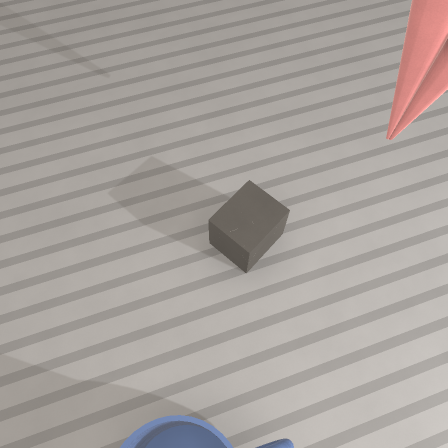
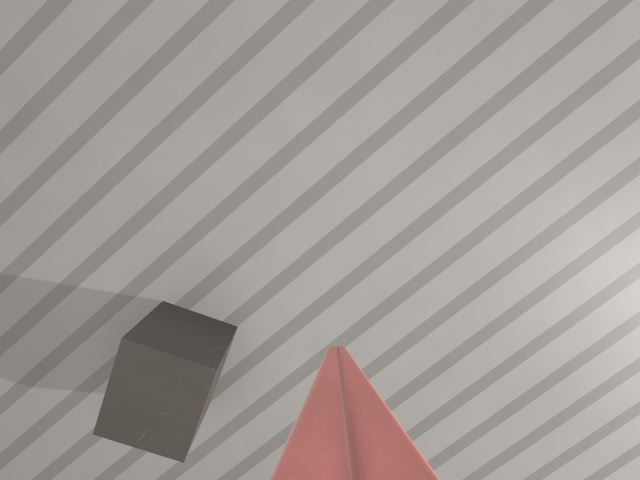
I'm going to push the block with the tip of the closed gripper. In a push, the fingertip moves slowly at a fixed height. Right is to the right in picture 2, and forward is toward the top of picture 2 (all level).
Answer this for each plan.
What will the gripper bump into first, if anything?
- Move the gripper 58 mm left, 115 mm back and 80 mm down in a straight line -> Nothing
